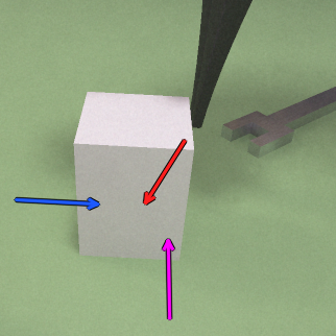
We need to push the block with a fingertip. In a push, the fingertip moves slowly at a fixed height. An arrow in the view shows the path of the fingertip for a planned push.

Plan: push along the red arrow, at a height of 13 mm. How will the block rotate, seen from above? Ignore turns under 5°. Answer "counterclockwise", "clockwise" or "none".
clockwise
